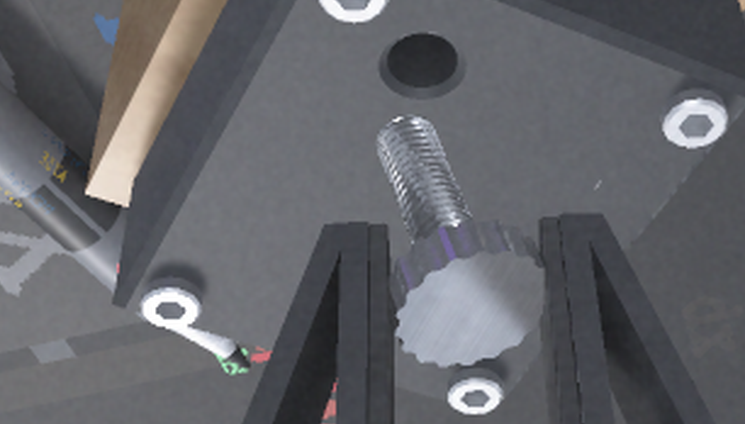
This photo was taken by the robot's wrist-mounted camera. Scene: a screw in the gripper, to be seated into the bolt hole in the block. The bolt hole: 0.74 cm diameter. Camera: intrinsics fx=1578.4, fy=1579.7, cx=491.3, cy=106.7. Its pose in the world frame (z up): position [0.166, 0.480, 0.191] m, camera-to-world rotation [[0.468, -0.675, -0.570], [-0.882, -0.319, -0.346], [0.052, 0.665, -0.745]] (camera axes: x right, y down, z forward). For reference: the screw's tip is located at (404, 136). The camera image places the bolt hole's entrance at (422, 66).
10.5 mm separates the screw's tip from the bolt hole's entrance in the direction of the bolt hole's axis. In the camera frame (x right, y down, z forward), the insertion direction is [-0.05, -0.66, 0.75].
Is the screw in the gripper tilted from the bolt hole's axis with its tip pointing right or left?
Left
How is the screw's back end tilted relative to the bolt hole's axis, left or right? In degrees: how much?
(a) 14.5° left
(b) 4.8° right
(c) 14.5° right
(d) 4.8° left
c
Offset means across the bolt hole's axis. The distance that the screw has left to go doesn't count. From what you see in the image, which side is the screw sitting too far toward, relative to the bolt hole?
The left
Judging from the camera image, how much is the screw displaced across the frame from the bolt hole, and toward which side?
2.0 mm toward the left
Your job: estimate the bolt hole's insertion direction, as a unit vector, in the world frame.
[0.00, 0.00, -1.00]
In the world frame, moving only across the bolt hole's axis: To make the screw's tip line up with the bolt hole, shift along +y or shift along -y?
-y
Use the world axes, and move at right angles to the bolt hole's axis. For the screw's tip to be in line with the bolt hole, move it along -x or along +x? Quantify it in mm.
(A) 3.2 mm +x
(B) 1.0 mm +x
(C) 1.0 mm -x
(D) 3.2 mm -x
B
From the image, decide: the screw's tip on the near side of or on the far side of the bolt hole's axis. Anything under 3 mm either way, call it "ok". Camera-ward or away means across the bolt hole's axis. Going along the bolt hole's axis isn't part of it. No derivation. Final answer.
ok
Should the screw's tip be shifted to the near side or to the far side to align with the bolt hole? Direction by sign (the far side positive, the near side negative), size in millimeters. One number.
-0.1
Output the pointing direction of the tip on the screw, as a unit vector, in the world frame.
[-0.13, 0.22, -0.97]
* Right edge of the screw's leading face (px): (433, 131)
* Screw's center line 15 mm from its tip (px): (447, 242)
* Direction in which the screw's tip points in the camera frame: [-0.30, -0.63, 0.72]
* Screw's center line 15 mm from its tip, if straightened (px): (406, 249)
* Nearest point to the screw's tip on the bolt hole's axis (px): (424, 135)
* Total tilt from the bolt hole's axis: 14.5°
